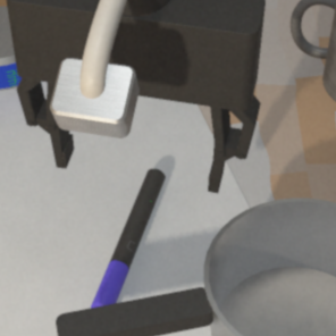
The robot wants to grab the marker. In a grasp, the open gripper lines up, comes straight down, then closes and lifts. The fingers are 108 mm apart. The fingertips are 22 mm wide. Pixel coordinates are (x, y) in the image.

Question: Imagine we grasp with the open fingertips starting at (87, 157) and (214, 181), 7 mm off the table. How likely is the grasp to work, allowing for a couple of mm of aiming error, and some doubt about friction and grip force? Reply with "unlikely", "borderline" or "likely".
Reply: borderline
